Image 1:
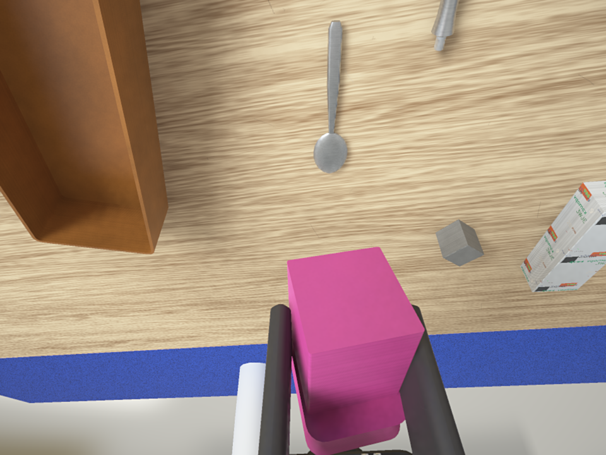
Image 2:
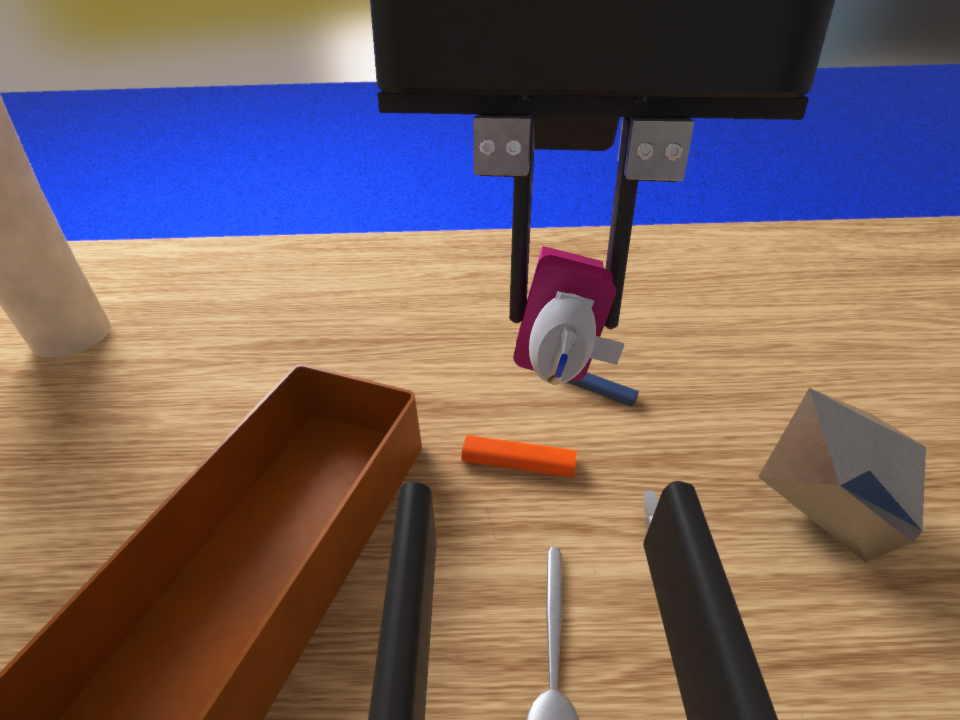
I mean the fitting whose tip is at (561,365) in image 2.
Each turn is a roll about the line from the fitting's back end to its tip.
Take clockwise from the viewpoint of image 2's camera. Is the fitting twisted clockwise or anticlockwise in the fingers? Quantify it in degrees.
Clockwise, 12°
